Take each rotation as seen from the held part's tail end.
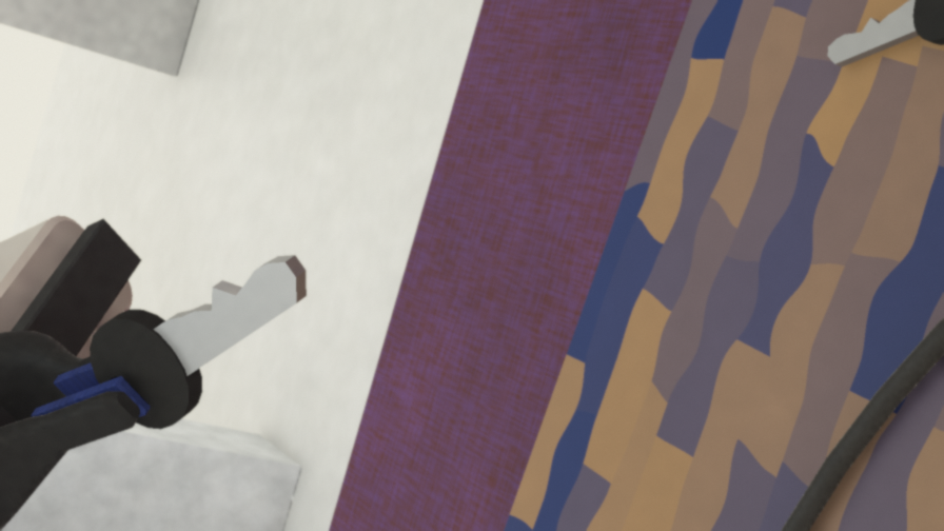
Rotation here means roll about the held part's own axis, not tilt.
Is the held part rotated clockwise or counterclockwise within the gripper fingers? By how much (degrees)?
counterclockwise, 18°

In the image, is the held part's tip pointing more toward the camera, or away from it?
toward
